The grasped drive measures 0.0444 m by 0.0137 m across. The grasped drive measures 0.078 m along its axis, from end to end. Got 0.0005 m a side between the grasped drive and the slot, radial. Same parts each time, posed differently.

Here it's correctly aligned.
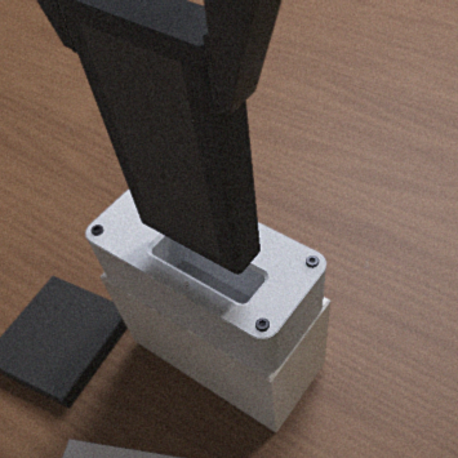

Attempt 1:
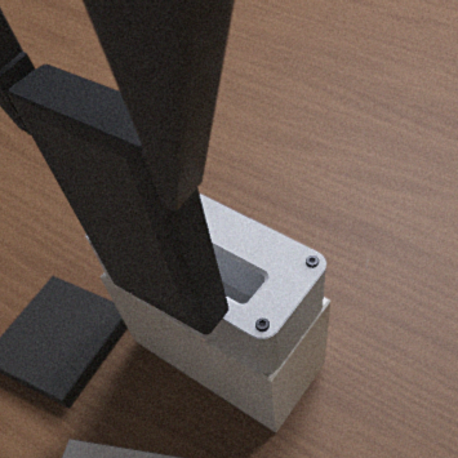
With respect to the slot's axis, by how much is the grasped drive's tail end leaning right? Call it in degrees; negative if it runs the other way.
-1
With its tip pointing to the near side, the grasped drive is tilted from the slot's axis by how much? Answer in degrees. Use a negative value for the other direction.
2
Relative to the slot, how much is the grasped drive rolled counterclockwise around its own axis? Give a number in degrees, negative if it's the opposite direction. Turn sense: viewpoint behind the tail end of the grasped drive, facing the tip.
1
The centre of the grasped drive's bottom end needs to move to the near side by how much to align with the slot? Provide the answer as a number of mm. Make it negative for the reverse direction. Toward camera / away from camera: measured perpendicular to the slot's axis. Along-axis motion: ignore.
-11.0
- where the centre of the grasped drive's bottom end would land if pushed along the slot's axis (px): (171, 298)
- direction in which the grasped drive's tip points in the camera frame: [0.08, 0.54, 0.84]

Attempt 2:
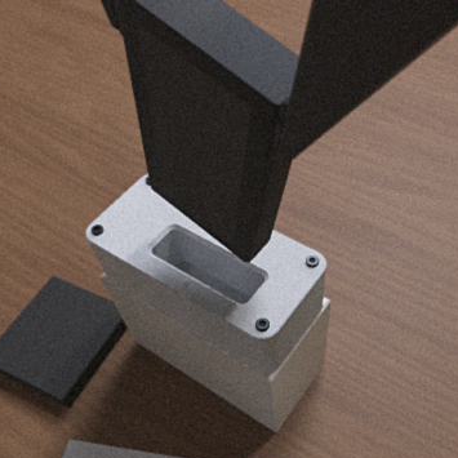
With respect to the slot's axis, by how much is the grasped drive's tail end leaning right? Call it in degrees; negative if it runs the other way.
6
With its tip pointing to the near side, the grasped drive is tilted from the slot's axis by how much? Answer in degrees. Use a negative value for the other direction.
-16
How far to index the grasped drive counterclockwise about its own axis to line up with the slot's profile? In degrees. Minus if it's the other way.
3
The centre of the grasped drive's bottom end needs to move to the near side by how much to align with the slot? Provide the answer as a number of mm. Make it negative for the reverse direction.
4.8
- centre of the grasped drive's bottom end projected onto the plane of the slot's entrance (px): (217, 249)
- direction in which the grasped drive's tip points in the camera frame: [-0.12, 0.30, 0.95]

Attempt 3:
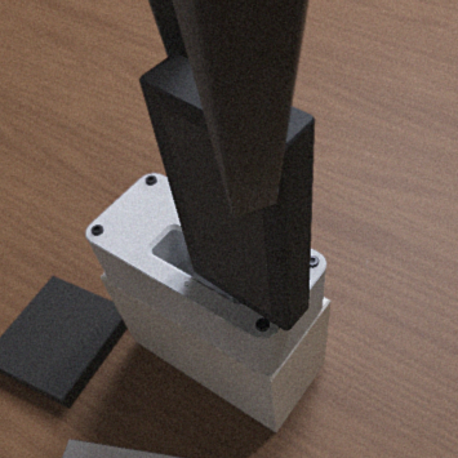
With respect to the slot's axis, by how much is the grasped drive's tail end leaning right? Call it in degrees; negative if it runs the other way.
0
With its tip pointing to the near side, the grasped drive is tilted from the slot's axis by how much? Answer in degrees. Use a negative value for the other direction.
0
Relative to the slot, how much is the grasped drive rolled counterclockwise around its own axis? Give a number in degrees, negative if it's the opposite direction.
-4
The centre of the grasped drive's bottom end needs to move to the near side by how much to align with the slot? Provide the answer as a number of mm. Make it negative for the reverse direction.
-15.2
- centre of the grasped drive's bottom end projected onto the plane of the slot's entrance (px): (249, 288)
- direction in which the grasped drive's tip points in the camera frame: [0.05, 0.53, 0.85]

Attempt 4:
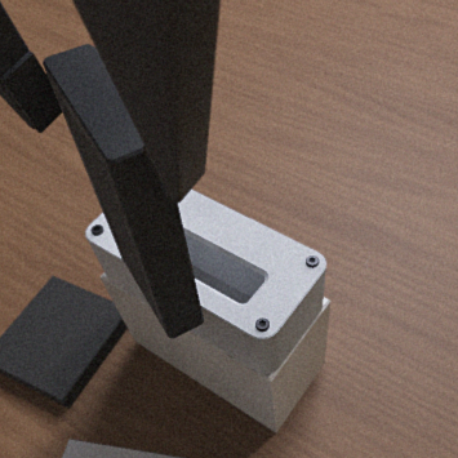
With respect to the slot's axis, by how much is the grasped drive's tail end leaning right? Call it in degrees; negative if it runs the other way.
2
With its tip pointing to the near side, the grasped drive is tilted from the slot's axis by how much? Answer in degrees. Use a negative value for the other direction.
-1
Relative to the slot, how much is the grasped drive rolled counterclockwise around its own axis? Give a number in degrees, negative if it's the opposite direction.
-24
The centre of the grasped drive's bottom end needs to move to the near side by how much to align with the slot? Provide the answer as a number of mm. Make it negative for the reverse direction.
-5.3
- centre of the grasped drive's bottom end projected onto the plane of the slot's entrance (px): (161, 288)
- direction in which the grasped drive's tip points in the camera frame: [0.01, 0.53, 0.85]

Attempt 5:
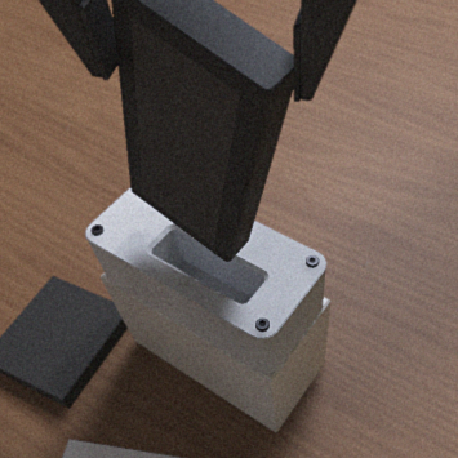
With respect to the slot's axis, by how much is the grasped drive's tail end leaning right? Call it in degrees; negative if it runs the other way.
10
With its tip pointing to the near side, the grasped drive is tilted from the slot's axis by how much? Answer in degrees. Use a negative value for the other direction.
-13
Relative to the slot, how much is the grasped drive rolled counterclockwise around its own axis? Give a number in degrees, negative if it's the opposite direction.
-1
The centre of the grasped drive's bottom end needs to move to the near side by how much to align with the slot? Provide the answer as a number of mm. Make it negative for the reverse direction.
9.4
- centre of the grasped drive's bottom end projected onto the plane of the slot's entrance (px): (197, 244)
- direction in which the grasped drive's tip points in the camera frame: [-0.18, 0.38, 0.91]

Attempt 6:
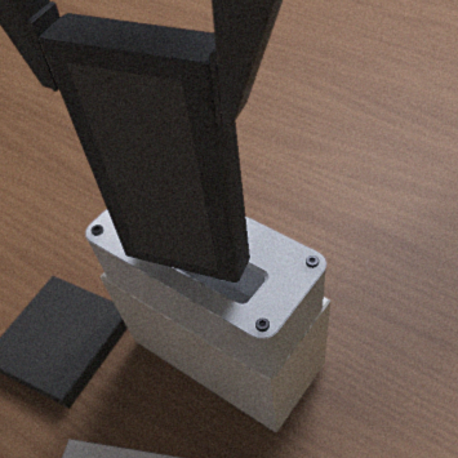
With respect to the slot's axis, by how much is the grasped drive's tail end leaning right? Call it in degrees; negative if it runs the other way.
1
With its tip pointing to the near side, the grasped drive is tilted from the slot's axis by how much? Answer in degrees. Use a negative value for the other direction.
3
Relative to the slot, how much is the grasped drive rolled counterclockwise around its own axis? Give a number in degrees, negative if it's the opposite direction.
16
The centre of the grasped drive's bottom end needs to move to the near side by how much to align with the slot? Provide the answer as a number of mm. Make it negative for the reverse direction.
-1.0
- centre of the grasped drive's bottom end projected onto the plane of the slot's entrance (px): (190, 268)
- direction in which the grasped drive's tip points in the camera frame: [0.04, 0.58, 0.82]

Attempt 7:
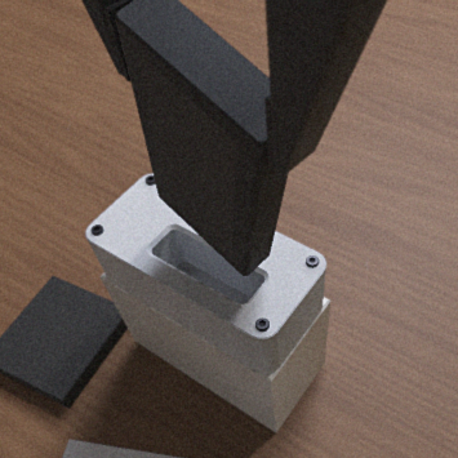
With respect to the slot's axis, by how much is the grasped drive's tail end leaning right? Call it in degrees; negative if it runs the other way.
4
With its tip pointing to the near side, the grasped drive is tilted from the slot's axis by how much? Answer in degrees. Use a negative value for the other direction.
-17
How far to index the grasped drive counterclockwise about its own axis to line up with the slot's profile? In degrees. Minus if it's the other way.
9
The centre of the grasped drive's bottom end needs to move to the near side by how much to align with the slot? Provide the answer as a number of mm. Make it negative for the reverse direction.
4.3
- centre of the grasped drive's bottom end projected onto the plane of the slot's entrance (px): (219, 250)
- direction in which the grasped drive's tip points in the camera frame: [-0.08, 0.28, 0.96]
